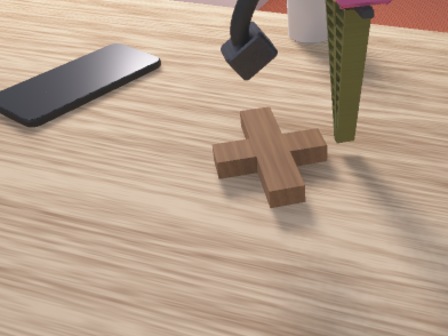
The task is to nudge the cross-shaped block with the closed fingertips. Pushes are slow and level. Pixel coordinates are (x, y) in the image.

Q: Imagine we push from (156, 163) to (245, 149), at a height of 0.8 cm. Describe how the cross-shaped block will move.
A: It slides, and turns clockwise by about 5° (seen from above).
